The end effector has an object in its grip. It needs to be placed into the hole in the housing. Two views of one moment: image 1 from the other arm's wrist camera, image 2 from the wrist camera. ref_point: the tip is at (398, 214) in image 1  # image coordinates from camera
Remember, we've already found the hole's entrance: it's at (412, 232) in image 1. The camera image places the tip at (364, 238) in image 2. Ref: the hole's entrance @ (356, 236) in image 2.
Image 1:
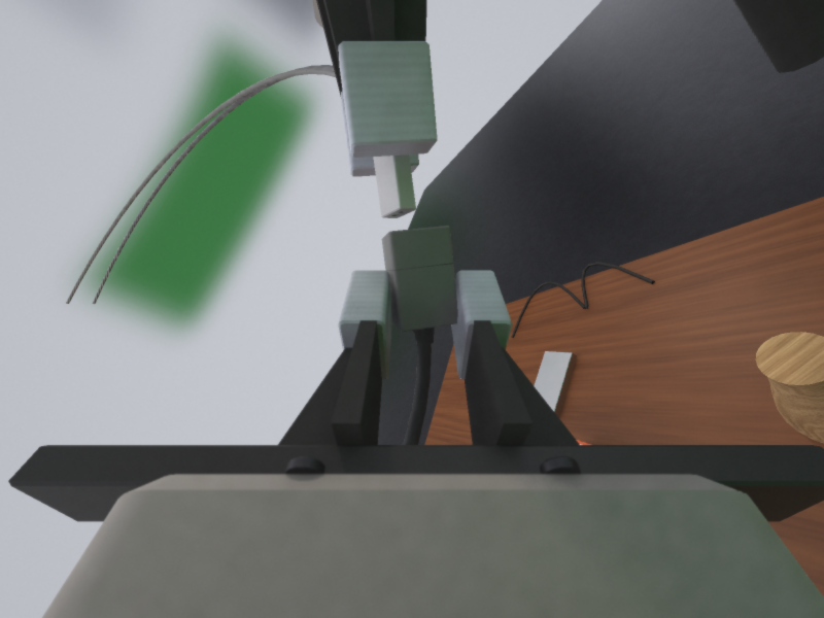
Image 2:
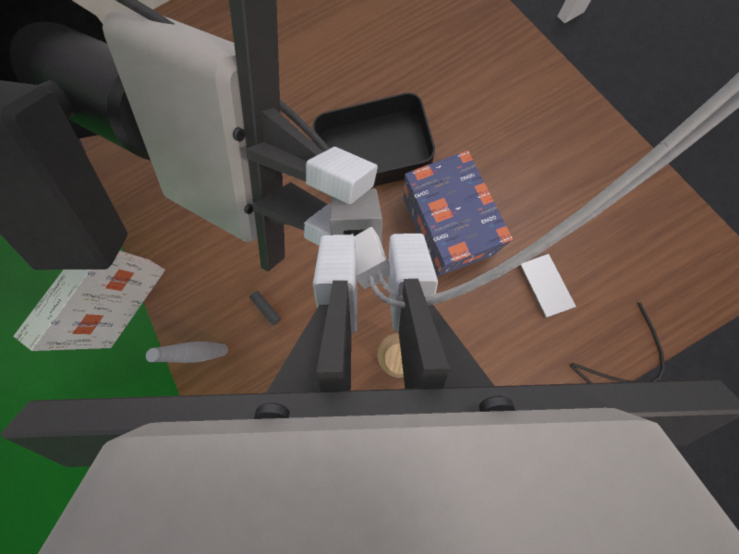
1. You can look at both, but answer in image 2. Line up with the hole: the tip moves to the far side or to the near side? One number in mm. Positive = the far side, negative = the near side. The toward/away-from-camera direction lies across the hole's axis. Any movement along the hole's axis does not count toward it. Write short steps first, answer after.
Image 2: tip at (364, 238), hole at (356, 236)
Image 1: tip at (398, 214), hole at (412, 232)
Let g be the gap along the axis, d the offset away from image 2's camera, and s the offset to the right in image 2
s ≈ 2.6 mm
In image 2 it looks 0.6 mm out along the axis: 0.55 g + 0.84 d - 0.02 s = 0.6
In image 1 it looks 5.1 mm out along the axis: 1.0 g - 0.02 d - 0.08 s = 5.1
Solving: g = 5.3 mm, d = -2.7 mm
=> +2.7

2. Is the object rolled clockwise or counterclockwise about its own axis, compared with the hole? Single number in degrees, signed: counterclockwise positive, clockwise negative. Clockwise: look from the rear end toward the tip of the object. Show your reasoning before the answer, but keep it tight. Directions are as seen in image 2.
Across its tip, its midline runs from (353, 244) to (375, 231)
Matched to the hole, that would run from (351, 239) to (377, 236)
So it's rolled about 29° counterclockwise
=> +29

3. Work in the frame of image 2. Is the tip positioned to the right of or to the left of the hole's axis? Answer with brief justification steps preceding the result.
Tip at (364, 238), hole at (356, 236)
Gap along the axis ≈ 5.3 mm
Pushed straight in, it lands at (363, 229)
Its miss has a component of 7.3 px right
Scale that way ≈ 2.77 px/mm
Offset = 7.3 / 2.77 = 2.6 mm
=> Right

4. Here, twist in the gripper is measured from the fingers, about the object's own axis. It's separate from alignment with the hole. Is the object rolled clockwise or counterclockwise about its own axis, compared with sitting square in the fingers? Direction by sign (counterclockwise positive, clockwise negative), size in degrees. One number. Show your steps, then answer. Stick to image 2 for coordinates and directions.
Across its tip, its midline runs from (353, 244) to (375, 231)
Square in the fingers, that would run from (351, 239) to (377, 236)
So it's rolled about 29° counterclockwise
=> +29

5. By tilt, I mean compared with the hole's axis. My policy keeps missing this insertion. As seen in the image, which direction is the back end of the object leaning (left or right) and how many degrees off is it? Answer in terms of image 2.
Right, 6 degrees
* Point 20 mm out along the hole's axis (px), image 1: (404, 151)
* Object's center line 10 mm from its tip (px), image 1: (393, 176)
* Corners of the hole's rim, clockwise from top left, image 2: (343, 230), (369, 229), (369, 243), (344, 244)
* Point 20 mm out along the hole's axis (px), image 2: (358, 272)
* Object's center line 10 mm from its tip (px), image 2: (369, 255)
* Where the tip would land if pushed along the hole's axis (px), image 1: (401, 234)

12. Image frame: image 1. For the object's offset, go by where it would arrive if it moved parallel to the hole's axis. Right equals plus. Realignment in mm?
3.2 mm

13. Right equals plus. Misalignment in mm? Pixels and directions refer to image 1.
-3.2 mm

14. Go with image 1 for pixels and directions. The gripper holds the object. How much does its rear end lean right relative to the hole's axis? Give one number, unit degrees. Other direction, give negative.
-1
